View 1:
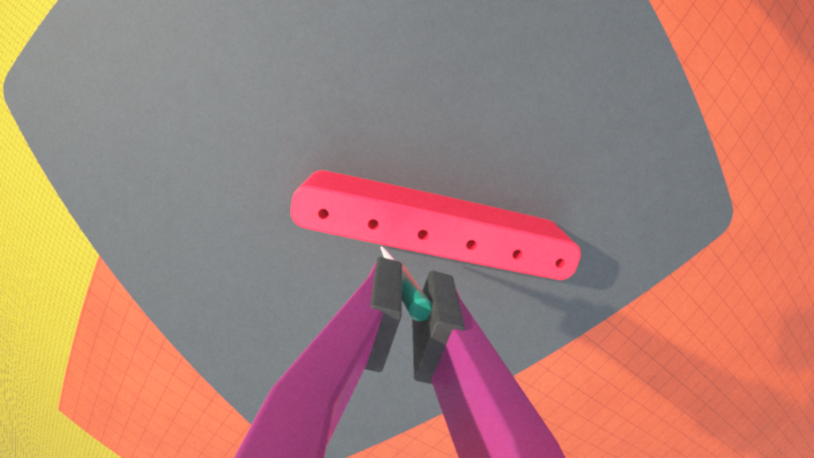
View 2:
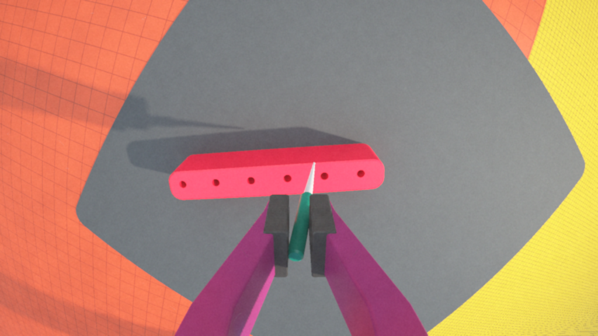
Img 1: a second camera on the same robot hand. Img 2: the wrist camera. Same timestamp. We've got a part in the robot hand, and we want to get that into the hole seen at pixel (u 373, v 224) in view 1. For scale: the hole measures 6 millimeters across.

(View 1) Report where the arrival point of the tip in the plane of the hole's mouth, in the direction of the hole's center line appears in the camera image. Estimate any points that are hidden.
(382, 246)
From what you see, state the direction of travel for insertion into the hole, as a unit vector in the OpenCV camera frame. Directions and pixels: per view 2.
[0.00, -0.34, 0.94]
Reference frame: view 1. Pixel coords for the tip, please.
(381, 247)
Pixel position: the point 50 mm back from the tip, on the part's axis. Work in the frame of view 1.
(399, 275)
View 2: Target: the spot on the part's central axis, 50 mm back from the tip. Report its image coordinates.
(305, 206)
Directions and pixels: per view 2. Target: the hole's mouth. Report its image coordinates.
(324, 176)
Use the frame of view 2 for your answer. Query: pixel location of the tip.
(314, 162)
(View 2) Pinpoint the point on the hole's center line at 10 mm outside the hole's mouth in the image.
(325, 181)
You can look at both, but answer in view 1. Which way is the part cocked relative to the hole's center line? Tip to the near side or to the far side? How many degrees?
far side, 9°
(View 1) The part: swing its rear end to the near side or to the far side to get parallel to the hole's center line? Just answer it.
far side
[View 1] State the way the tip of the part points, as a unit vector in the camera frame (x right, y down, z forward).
[-0.19, -0.18, 0.96]
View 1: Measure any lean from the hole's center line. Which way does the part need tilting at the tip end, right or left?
Right
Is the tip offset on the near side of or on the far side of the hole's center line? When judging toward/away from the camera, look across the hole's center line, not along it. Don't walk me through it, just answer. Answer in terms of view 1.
far side
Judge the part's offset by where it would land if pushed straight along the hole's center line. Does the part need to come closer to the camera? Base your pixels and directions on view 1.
Yes.
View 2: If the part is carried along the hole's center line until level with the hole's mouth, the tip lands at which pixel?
(314, 162)
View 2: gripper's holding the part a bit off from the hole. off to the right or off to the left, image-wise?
to the left
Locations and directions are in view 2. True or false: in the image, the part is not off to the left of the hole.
False
